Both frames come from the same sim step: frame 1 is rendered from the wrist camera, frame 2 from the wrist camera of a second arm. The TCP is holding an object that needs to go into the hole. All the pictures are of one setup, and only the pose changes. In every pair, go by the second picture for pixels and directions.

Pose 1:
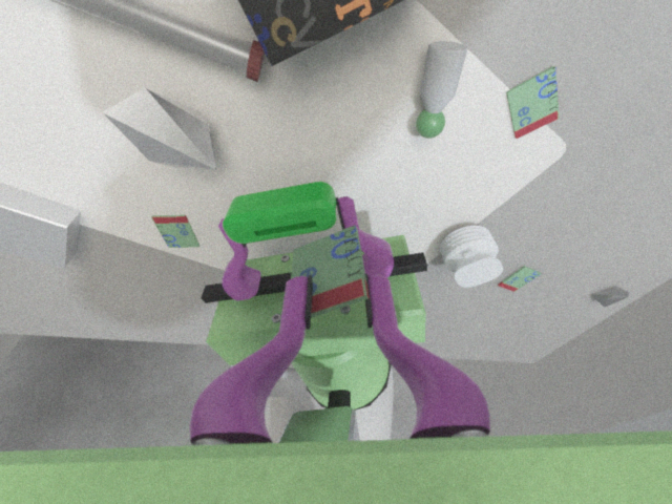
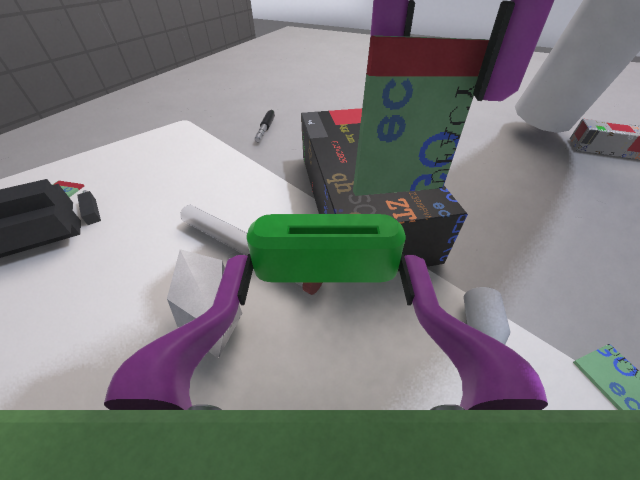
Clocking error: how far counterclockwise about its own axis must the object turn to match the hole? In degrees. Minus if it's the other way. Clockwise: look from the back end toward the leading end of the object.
-13

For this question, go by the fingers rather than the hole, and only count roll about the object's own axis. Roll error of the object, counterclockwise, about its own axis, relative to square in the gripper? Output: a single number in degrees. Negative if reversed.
24

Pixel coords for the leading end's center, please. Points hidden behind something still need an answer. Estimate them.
[398, 190]

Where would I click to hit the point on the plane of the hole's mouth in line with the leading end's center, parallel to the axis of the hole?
[391, 226]

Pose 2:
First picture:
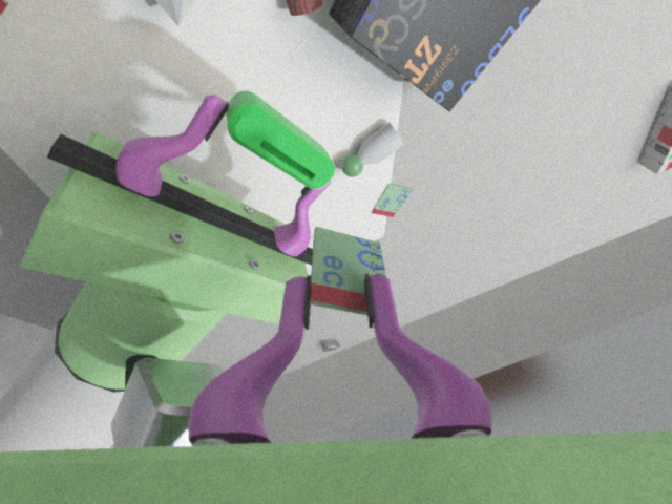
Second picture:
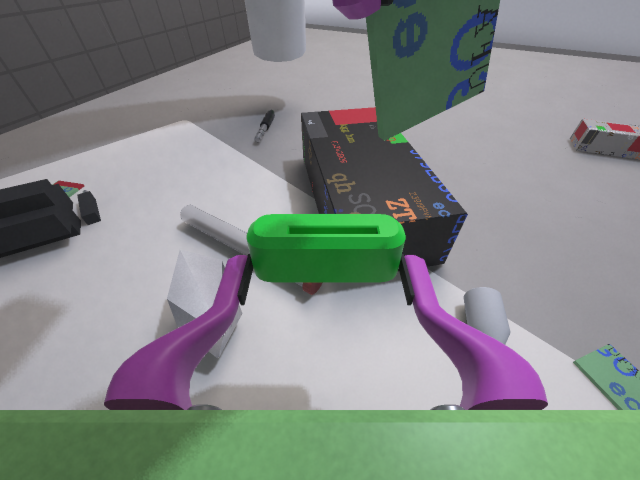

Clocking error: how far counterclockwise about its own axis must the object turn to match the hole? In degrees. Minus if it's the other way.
-24

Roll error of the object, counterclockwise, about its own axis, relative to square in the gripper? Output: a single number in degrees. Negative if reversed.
-19

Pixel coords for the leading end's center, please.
[431, 114]

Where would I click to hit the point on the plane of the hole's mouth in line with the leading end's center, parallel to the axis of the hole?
[404, 231]

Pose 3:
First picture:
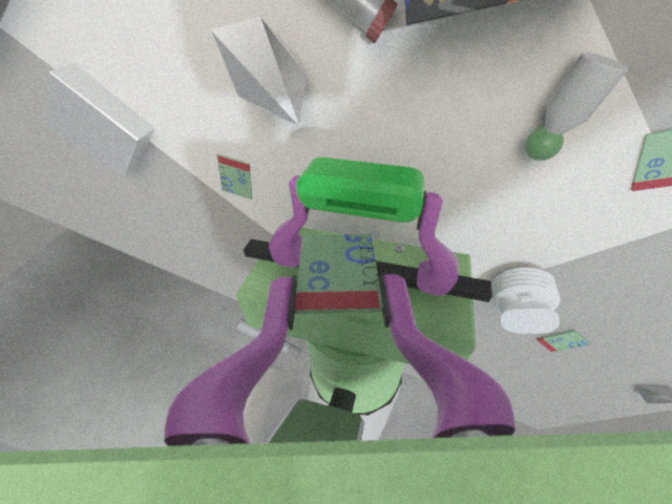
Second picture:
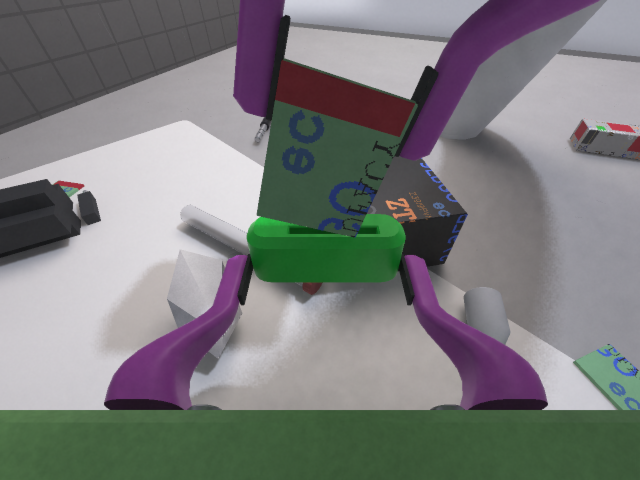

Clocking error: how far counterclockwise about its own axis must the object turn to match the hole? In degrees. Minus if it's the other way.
0

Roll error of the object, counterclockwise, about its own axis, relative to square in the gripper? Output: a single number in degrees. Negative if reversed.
0

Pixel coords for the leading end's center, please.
[307, 224]

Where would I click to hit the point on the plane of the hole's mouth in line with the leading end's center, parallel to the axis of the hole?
[308, 249]

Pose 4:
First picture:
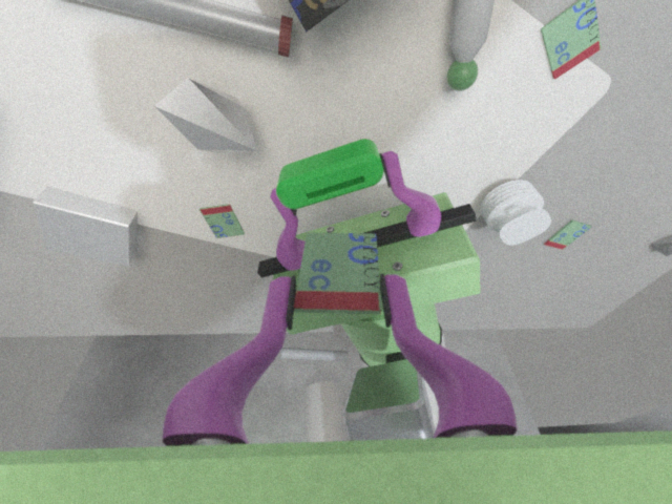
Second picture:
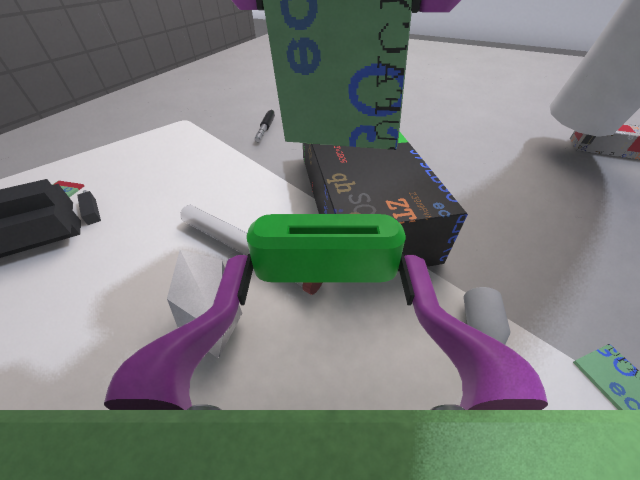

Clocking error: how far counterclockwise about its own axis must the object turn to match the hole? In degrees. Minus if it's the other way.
18

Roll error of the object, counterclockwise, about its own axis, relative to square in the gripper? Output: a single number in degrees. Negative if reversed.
0

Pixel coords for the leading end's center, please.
[339, 143]

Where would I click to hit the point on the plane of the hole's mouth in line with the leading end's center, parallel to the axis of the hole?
[336, 236]

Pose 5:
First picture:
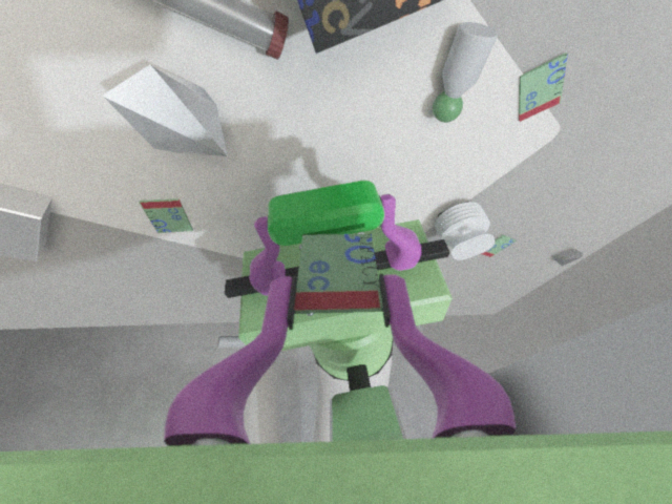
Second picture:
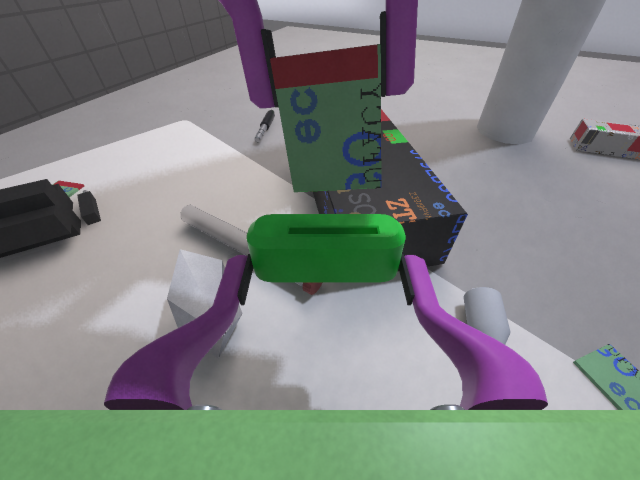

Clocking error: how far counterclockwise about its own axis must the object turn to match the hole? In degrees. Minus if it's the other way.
7

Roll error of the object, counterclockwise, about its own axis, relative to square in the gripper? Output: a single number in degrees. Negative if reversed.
0

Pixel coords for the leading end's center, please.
[336, 189]

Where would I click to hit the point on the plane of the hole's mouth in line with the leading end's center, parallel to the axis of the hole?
[336, 214]
